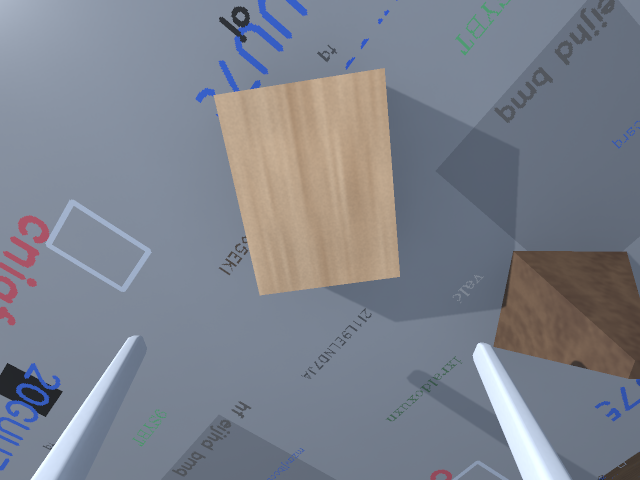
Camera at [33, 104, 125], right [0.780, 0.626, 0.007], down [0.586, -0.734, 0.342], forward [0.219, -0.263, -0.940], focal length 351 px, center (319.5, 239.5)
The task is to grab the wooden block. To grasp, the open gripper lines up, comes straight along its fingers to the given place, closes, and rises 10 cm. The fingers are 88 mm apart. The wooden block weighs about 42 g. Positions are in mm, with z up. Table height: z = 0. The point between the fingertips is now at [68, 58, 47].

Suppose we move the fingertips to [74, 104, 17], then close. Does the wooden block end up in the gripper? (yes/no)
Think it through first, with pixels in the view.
Open fingertips: [276, 195] and [554, 203]
Their height above the table: 17 mm
Way in: a finger hits the wooden block at [271, 221].
Answer: no

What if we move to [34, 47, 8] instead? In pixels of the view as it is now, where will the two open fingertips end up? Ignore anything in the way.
[94, 244] and [342, 251]

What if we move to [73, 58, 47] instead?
[160, 351] and [486, 358]

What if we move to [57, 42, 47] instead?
[78, 359] and [403, 365]

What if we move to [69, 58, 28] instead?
[175, 307] and [452, 314]

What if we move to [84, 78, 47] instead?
[238, 321] and [573, 329]

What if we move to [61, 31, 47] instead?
[72, 391] and [386, 396]
